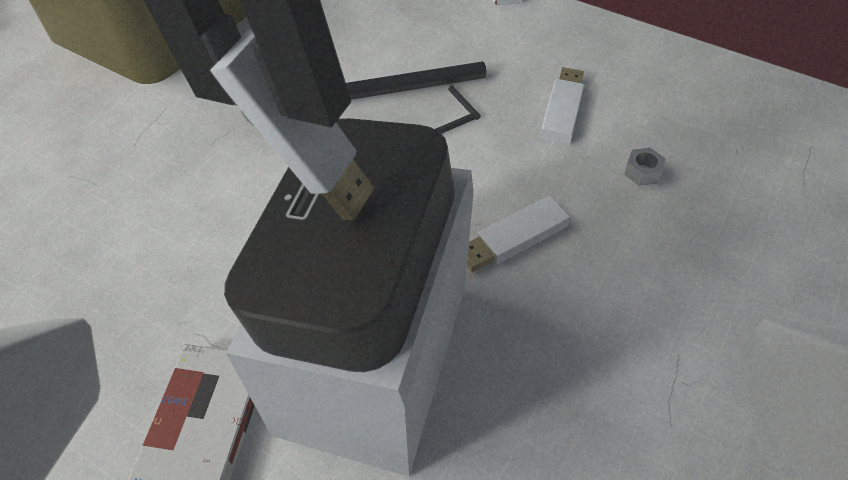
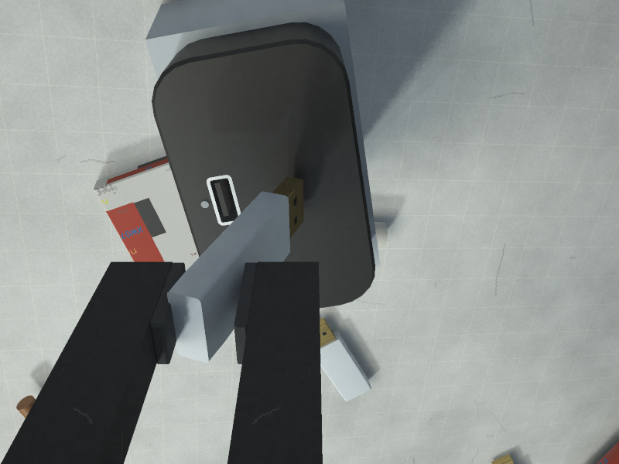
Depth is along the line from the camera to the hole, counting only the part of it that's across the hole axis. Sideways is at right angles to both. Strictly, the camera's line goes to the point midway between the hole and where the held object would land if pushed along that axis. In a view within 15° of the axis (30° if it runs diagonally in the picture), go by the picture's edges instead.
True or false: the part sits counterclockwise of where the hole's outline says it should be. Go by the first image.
False.

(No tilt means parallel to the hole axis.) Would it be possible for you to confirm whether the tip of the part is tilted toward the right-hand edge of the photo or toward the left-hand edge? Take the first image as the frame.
It is tilted toward the right-hand edge.

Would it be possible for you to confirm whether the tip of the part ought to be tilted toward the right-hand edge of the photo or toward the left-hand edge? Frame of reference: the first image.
It ought to be tilted toward the left-hand edge.

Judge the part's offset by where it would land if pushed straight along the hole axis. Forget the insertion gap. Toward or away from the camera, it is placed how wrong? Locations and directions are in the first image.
Too much toward the camera

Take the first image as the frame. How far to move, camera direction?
12 mm away from the camera.

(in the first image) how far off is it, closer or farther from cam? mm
closer, 12 mm

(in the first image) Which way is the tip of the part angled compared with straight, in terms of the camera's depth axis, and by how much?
Toward the camera, 15°

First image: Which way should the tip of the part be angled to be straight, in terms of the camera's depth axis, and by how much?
Away from the camera, 15°

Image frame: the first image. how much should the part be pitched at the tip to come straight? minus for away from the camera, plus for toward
-15°

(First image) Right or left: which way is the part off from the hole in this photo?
It's off to the right.

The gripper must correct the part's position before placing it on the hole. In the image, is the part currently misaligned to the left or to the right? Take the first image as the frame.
To the right
